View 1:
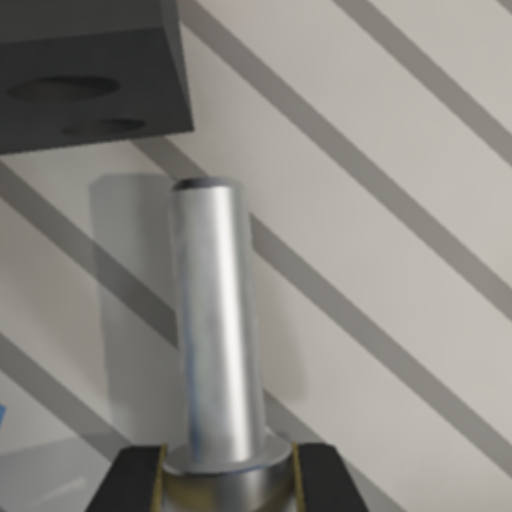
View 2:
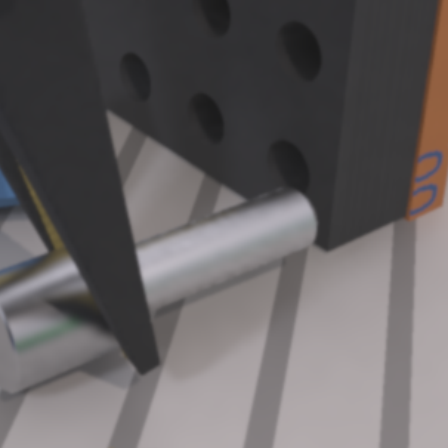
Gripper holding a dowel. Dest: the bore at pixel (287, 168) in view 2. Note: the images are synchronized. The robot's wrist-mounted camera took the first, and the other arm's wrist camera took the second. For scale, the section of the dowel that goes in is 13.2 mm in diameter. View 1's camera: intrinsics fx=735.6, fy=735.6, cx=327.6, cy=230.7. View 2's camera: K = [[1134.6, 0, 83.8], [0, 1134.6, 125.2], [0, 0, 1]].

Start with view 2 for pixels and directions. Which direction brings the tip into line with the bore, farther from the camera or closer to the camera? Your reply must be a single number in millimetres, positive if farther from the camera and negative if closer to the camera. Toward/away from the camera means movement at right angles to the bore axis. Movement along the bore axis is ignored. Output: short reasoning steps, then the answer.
View 2: tip at (301, 214), bore at (287, 168)
View 1: tip at (206, 179), bore at (104, 127)
Let g be the gap along the axis, d the offset away from view 2's camera, and s the offset downward in view 2
s ≈ 10.1 mm
In view 2 it looks 1.0 mm out along the axis: 0.78 g + 0.62 d - 0.02 s = 1.0
In view 1 it looks 15.0 mm across the axis (right is positive): -0.65 d + 0.76 s = 15.0
Solving: g = 10.5 mm, d = -11.3 mm
=> 11.3
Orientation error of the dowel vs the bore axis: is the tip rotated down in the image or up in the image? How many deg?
1 degree down
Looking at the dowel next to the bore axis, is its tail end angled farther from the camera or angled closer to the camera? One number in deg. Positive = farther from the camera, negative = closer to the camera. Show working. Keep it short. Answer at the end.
If it were straight, the dowel would be seen about 52° from end-on
It's seen about 56° from end-on
Its tail end leans 56 - 52 = 4° farther from the camera, so its tip points closer to the camera
=> 4
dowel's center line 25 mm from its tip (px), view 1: (217, 329)
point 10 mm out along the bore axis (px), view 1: (112, 188)
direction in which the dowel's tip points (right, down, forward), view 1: [-0.07, -1.00, -0.01]
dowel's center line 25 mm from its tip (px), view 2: (203, 253)
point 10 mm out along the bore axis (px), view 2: (254, 182)
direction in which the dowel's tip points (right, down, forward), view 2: [0.86, -0.27, 0.43]
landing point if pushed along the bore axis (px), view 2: (337, 198)
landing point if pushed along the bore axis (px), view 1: (197, 116)
